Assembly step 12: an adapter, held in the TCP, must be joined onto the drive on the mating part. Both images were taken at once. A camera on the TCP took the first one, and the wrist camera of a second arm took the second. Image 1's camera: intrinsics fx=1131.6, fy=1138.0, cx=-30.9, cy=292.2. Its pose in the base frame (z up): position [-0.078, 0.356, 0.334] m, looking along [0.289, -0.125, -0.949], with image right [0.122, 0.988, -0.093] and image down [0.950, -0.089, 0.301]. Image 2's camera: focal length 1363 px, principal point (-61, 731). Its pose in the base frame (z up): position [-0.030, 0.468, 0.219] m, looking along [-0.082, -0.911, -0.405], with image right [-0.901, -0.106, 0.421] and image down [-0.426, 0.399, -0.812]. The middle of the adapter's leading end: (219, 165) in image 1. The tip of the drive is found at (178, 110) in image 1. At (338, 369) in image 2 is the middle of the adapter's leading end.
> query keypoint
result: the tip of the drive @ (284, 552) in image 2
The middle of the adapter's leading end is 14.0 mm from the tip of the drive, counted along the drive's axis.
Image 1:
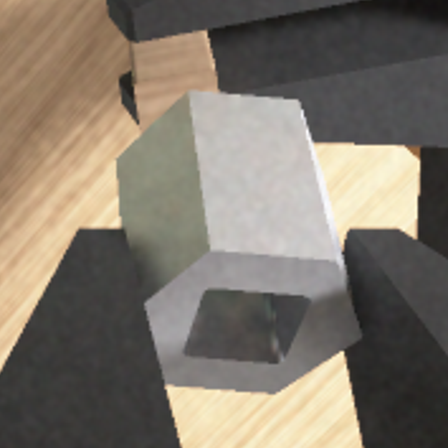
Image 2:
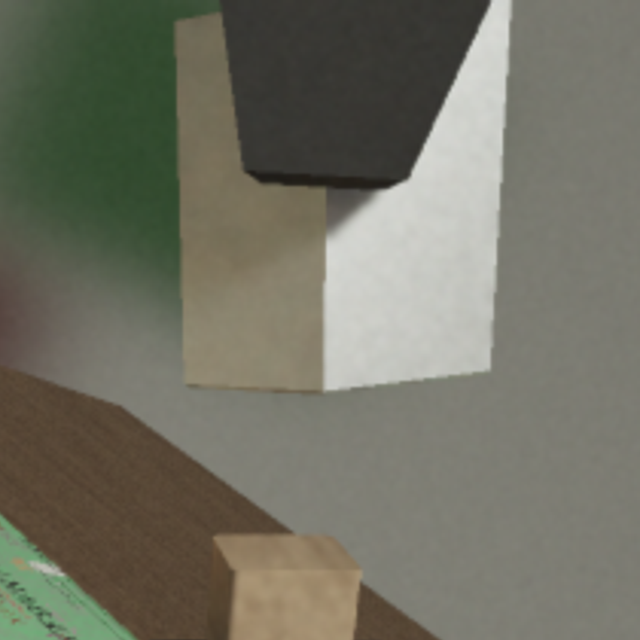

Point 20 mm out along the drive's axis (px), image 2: (312, 275)
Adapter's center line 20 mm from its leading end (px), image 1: (241, 307)
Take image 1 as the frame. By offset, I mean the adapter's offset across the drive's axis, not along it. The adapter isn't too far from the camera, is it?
No, it isn't.
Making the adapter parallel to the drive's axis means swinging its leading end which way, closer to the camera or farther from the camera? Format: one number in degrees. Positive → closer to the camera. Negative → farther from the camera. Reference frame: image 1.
-5
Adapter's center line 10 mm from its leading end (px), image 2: (340, 216)
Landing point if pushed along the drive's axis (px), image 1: (203, 93)
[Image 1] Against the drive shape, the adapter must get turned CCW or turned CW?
CCW
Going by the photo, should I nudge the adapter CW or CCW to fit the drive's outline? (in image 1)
Nudge it 18° CCW.
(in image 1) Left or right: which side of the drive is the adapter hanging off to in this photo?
right
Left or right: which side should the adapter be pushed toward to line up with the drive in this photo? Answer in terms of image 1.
left
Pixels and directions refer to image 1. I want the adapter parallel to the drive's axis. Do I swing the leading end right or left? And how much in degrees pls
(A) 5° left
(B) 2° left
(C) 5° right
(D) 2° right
B
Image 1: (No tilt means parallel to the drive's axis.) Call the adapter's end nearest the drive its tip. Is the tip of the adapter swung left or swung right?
It's swung right.
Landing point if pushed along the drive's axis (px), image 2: (316, 563)
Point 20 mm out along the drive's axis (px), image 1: (198, 218)
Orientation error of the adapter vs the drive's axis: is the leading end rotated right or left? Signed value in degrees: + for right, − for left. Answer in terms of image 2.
5
